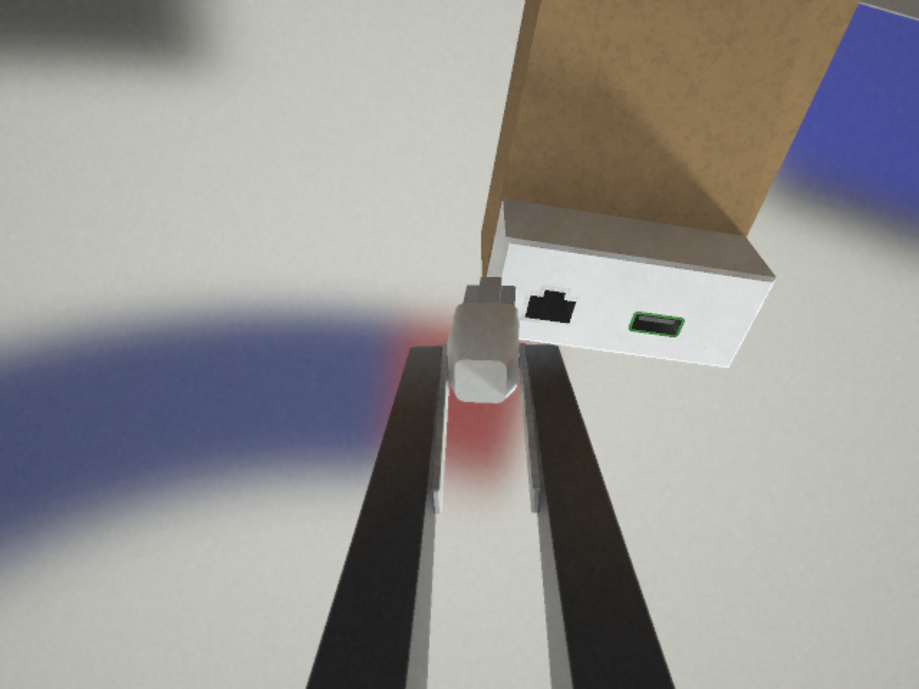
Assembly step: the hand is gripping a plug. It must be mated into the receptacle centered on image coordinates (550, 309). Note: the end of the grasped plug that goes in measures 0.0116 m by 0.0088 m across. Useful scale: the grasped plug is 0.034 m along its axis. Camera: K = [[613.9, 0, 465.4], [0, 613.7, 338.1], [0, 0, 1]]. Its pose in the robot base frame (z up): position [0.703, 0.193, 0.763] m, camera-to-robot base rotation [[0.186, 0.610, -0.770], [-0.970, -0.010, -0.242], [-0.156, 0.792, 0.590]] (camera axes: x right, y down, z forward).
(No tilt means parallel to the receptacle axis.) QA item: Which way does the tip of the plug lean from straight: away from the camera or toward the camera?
The tip leans 4.7° away from the camera.

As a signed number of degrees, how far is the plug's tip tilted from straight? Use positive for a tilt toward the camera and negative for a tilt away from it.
-4.7°

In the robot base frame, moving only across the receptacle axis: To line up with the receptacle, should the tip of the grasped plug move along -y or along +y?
-y

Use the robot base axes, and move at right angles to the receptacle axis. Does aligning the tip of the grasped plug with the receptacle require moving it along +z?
yes

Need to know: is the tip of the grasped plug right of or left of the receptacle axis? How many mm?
left, 14.2 mm

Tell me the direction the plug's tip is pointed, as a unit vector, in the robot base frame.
[-0.95, -0.29, 0.06]

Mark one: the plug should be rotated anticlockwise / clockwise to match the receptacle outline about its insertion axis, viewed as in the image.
clockwise

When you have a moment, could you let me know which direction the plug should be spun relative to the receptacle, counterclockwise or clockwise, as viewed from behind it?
Clockwise

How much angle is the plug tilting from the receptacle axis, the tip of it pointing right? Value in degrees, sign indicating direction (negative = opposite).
+4.0

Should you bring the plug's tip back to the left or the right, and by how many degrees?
The left, 4.0°

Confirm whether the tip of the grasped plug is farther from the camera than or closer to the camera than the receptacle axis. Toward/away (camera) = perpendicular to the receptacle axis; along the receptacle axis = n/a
closer

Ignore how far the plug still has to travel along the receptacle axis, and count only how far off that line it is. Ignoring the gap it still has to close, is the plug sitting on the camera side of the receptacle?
Yes
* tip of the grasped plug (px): [491, 297]
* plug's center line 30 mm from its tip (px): [482, 370]
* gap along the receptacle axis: 9.6 mm
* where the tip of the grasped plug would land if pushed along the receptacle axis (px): [490, 276]
